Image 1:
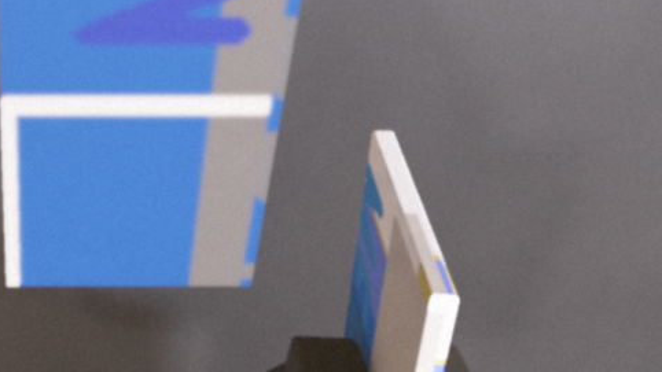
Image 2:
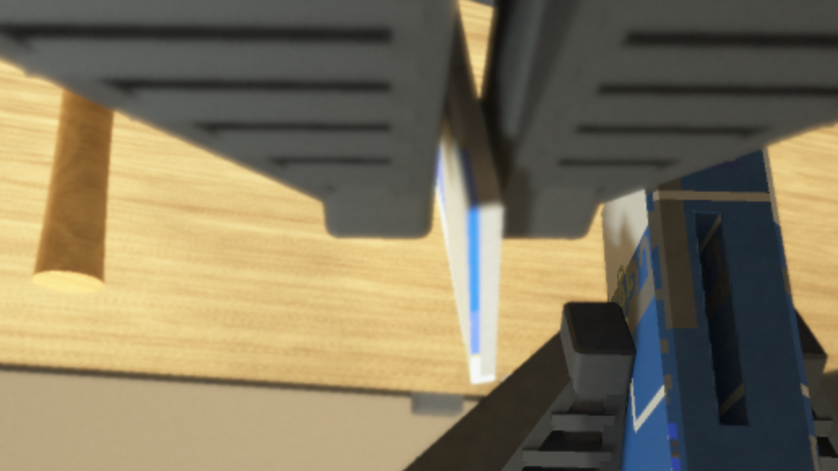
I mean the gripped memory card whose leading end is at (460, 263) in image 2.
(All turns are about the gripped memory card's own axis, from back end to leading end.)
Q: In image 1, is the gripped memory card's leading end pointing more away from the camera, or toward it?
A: Toward
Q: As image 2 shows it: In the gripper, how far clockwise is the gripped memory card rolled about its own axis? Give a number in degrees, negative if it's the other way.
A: -8
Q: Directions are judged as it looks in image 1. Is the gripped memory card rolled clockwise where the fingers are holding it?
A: Yes
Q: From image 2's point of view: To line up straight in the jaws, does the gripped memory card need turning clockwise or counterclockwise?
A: Clockwise
